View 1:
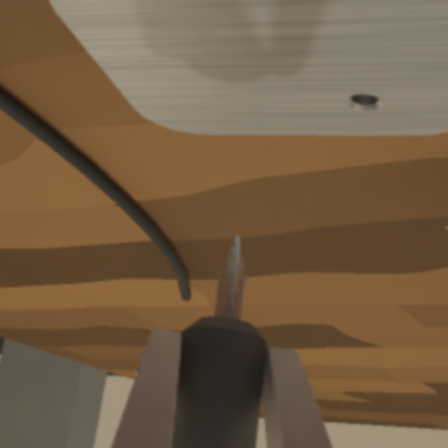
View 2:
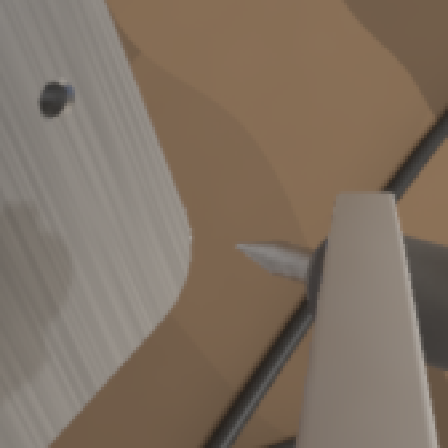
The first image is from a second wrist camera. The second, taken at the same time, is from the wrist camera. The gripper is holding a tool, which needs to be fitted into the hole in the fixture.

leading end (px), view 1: (237, 236)
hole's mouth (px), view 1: (364, 102)
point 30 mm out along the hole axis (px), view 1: (348, 292)
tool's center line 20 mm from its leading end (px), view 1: (220, 370)
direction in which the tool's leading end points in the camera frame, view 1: [0.13, -0.90, 0.42]
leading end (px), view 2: (238, 245)
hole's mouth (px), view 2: (56, 100)
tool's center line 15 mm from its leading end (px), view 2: (339, 275)
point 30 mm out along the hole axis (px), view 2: (248, 141)
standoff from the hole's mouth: 22 mm
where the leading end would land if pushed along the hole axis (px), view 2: (104, 208)
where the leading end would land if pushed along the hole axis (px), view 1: (255, 103)
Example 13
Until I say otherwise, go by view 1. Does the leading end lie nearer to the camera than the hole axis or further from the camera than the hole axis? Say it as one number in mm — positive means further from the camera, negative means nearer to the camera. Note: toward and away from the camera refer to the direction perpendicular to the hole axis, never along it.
+4
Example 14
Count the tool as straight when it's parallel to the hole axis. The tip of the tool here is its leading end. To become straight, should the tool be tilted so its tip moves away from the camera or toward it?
It should be tilted so its tip moves toward the camera.
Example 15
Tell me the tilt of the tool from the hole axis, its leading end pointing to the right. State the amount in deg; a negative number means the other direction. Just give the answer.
-1
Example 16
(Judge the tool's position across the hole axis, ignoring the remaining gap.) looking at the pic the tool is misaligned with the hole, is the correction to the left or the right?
to the right
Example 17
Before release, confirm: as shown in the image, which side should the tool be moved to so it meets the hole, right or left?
Right
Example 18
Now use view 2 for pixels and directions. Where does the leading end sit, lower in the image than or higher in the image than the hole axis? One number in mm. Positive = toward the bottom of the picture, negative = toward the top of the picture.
+12
